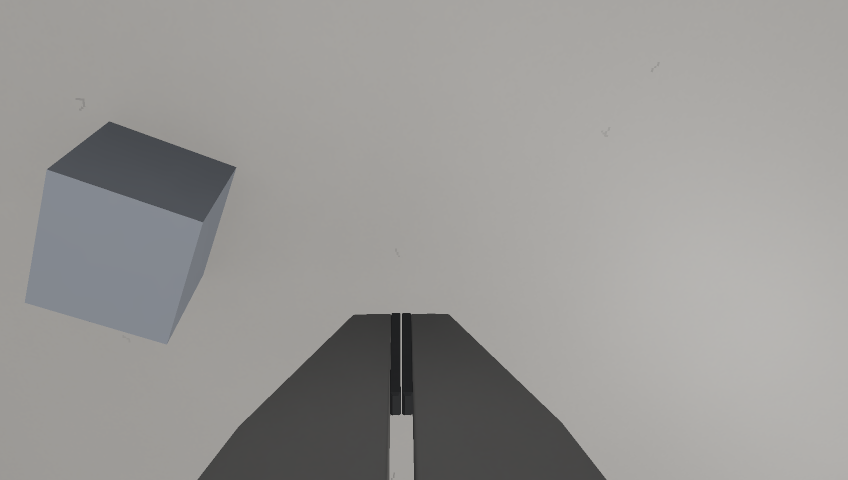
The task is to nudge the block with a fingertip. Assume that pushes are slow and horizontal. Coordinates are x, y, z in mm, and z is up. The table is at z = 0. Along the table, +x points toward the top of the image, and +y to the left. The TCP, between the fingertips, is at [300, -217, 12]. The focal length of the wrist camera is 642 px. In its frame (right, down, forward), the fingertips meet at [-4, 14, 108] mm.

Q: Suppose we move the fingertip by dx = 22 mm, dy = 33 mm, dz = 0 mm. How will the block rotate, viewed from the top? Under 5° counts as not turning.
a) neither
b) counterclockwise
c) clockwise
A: b
